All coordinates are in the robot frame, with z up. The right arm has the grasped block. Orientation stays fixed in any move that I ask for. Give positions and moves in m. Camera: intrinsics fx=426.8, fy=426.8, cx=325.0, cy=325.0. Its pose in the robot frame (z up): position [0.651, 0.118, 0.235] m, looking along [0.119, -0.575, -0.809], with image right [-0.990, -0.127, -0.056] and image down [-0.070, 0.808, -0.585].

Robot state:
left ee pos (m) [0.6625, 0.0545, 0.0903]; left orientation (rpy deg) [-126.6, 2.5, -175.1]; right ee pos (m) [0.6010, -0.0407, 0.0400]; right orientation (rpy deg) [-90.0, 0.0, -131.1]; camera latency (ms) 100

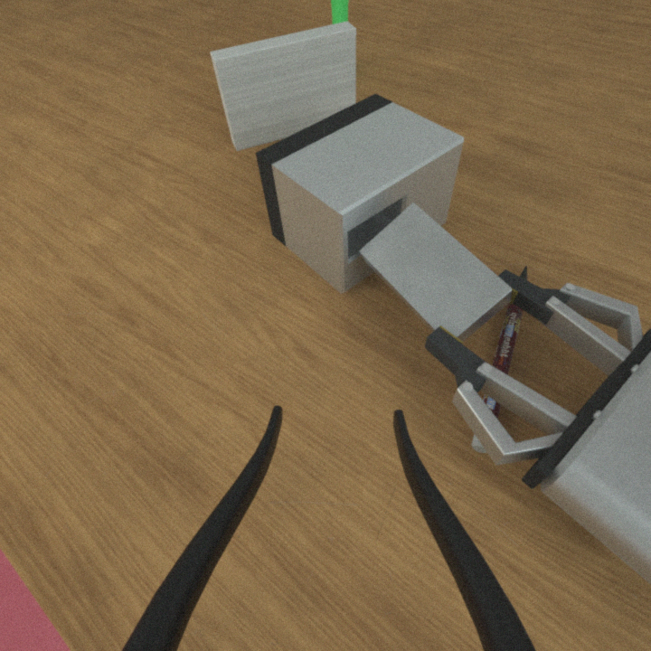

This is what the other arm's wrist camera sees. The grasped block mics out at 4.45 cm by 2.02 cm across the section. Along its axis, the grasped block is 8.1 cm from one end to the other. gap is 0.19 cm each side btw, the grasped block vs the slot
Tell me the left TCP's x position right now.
0.6625
